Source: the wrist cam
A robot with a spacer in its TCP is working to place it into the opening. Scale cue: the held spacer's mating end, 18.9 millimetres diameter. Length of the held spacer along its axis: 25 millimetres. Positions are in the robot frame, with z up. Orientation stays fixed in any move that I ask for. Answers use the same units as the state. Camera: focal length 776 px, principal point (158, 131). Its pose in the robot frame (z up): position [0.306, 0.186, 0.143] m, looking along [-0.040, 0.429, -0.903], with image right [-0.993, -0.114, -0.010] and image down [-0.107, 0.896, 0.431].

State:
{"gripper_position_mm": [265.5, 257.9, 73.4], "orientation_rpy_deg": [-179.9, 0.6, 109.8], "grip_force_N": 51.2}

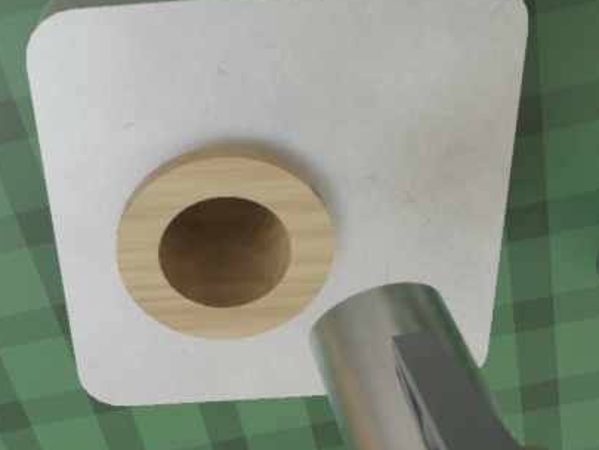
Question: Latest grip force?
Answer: 51.2 N
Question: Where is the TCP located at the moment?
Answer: [265.5, 257.9, 73.4]
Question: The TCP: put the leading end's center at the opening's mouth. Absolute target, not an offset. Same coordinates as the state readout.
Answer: [283.9, 263.1, 52.7]
